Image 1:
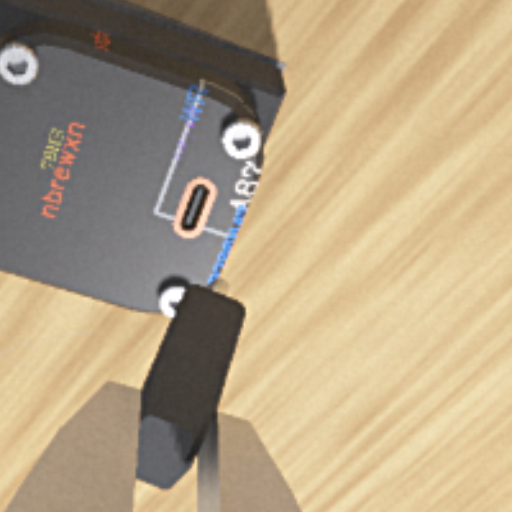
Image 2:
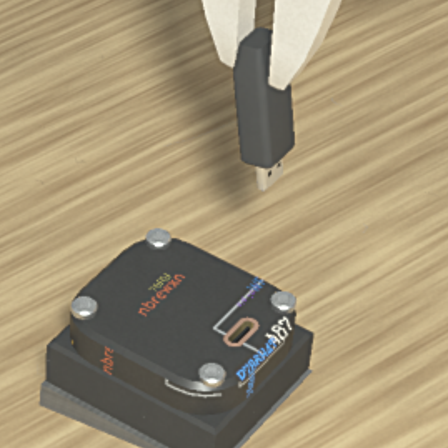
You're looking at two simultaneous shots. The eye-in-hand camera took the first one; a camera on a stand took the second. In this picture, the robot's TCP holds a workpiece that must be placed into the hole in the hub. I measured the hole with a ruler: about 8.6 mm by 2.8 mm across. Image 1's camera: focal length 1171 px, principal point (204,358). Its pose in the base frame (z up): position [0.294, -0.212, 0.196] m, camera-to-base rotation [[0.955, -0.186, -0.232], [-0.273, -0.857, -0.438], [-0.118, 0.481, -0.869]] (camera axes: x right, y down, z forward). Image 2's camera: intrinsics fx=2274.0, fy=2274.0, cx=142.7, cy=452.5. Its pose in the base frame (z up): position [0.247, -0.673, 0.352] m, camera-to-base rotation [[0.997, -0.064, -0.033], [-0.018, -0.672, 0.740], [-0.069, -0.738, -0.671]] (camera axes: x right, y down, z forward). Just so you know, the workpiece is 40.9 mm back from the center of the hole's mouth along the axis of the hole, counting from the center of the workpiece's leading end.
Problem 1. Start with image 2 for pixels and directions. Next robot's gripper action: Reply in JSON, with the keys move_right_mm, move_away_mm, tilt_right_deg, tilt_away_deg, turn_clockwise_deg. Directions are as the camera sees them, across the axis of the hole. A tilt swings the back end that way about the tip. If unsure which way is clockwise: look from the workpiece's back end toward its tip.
{"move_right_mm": -2.4, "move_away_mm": -5.1, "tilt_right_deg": 10, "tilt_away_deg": -6, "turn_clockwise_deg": 0}
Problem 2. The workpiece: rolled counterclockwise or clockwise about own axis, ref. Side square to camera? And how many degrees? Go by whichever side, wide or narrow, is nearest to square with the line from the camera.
clockwise, 35.2°
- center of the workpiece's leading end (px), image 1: (212,305)
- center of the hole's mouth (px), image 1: (194,208)
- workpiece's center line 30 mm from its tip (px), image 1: (167,427)
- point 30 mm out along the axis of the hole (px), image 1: (197,300)
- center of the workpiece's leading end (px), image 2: (270,180)
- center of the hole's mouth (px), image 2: (241,332)
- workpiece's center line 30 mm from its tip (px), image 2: (260,59)
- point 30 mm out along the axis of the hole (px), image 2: (252,233)
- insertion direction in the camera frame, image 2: [-0.05, 0.68, 0.73]
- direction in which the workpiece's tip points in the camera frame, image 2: [0.10, 0.76, 0.65]
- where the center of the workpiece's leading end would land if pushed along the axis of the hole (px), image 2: (253,318)
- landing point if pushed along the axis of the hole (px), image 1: (205,176)
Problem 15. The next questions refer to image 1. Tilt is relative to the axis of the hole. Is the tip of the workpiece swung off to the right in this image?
Yes.
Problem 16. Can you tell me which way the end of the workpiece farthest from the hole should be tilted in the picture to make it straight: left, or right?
Right
